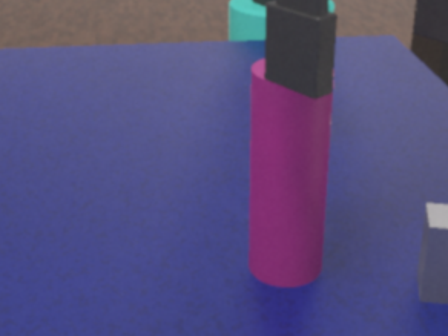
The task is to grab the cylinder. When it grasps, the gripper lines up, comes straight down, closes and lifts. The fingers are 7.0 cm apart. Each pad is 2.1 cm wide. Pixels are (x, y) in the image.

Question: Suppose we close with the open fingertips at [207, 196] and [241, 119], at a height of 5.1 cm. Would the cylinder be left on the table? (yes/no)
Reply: yes
